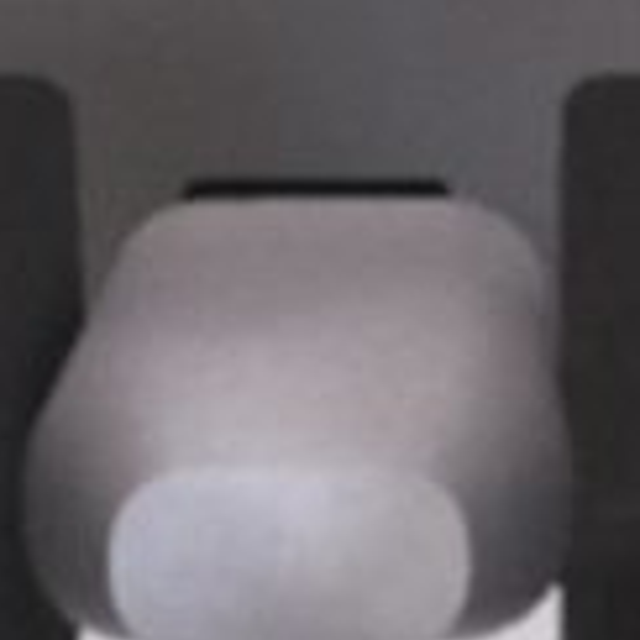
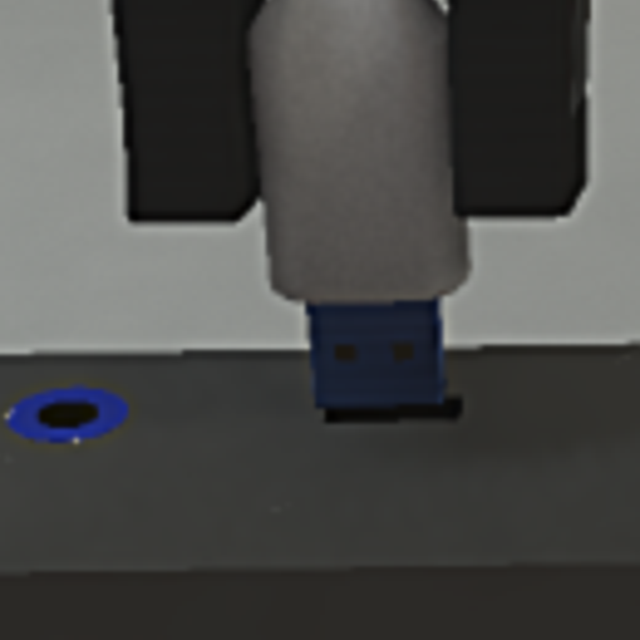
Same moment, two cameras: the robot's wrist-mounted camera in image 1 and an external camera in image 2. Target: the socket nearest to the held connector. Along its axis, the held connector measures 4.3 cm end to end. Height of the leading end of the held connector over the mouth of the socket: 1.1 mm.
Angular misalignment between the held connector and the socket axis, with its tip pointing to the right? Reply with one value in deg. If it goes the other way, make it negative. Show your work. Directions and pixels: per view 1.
Tip at (338, 247)
30 mm back along its center line: (308, 437)
If it were straight, that would be at (294, 441)
The difference has a component of 14.2 px to the right
At about 27.53 px/mm, that's 14.2 / 27.53 = 0.5 mm
Its rear end leans asin(0.5 / 30) = 1° that way, so its tip points to the left
Final answer: -1
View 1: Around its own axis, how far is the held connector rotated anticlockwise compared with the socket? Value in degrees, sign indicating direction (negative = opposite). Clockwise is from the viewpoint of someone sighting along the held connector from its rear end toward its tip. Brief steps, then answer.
Across its tip, its midline runs from (211, 247) to (465, 246)
Matched to the socket, that would run from (211, 247) to (465, 246)
So it's rolled about 0°
Final answer: 0
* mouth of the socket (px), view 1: (316, 233)
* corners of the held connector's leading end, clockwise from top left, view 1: (211, 200), (465, 199), (465, 293), (211, 294)
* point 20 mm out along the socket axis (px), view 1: (285, 347)
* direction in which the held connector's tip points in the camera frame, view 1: [-0.02, -0.04, 1.00]
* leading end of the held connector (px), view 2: (381, 396)
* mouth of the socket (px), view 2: (393, 409)
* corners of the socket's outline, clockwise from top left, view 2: (327, 398), (464, 395), (460, 421), (322, 423)
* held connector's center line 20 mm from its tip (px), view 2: (364, 201)
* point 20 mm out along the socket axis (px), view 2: (380, 214)
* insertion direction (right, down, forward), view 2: [0.03, 0.91, 0.42]
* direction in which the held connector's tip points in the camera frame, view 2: [0.05, 0.91, 0.42]
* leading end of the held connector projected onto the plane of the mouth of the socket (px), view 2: (382, 407)
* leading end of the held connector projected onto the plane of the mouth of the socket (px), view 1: (339, 241)
